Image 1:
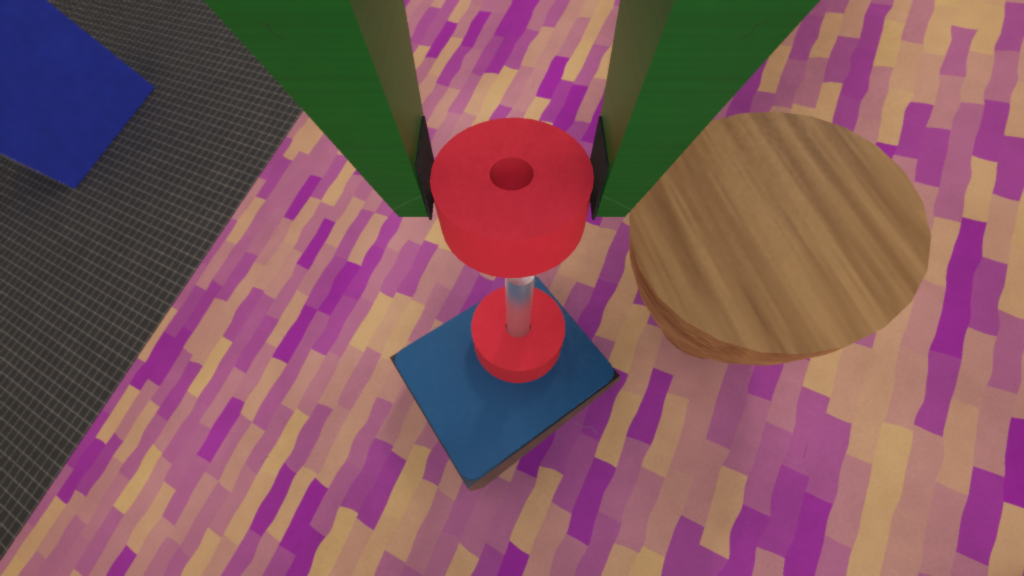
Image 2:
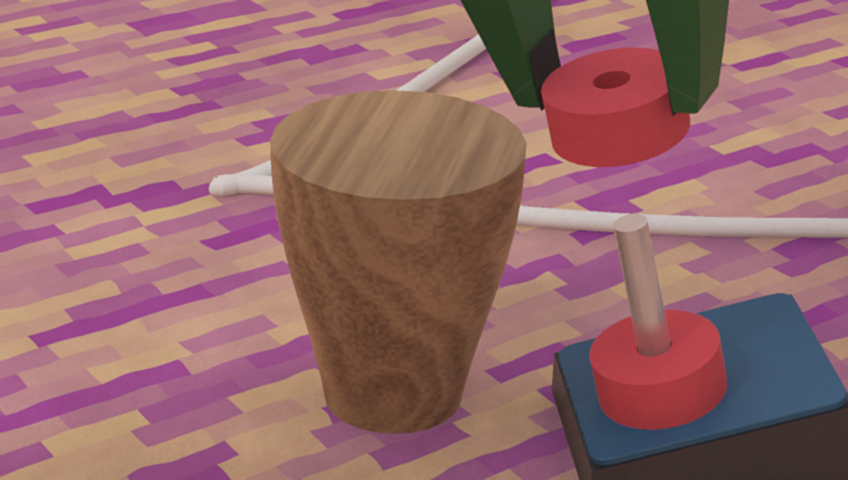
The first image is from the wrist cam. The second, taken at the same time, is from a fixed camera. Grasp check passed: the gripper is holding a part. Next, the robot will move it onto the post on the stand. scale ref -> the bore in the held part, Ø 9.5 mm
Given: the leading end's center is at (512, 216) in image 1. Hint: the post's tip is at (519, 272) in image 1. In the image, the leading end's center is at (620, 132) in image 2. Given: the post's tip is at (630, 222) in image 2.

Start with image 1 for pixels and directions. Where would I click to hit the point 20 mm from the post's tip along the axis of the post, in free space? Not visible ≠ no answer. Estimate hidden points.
(521, 232)
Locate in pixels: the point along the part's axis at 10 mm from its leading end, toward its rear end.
(512, 188)
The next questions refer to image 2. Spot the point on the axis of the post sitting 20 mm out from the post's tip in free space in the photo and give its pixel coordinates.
(617, 154)
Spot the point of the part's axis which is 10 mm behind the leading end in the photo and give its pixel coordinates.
(614, 96)
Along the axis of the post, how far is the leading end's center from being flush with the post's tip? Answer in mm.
27 mm
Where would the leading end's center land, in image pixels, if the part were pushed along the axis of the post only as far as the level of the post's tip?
(638, 223)
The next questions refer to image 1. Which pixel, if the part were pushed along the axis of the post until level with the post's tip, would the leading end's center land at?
(512, 272)
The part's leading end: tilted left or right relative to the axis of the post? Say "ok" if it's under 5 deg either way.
ok
